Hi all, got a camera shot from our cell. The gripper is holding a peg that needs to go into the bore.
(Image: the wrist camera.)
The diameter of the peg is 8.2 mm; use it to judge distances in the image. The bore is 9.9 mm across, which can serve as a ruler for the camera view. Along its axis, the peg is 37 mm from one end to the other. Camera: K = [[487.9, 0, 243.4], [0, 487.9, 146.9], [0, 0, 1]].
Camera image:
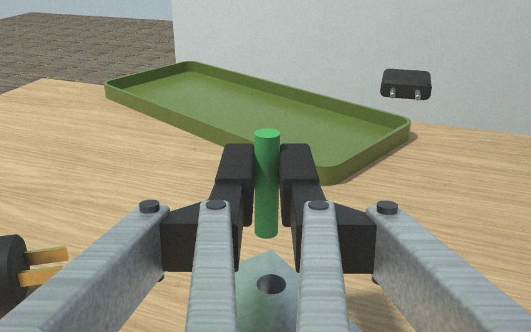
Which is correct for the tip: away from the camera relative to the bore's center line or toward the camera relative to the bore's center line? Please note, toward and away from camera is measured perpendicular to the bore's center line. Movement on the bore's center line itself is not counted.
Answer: Away

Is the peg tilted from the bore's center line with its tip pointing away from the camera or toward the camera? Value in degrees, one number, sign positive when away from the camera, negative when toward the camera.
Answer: -1

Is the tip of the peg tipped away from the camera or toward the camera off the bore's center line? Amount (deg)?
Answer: Toward, 1°

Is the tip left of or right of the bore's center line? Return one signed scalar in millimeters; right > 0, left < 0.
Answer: -1.9

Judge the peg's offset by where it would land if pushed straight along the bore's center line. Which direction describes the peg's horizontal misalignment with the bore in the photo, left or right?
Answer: Left
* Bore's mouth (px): x=271, y=284
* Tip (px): x=266, y=232
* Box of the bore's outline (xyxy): [256, 274, 286, 294]
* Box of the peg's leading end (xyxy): [254, 225, 277, 238]
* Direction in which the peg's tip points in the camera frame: [0.01, 0.92, 0.40]

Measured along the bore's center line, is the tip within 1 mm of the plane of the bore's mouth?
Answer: No
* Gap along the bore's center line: 11.9 mm
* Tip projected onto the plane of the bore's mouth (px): x=266, y=259
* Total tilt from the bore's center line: 1°
